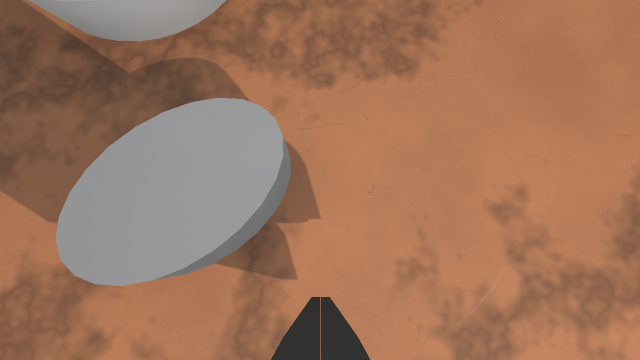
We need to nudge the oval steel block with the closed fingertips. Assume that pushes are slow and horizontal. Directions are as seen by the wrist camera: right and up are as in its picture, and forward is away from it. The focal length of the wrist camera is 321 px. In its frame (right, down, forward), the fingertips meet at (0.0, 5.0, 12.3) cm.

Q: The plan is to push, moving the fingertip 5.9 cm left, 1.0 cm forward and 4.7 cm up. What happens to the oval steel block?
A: It slides along with almost no turn.
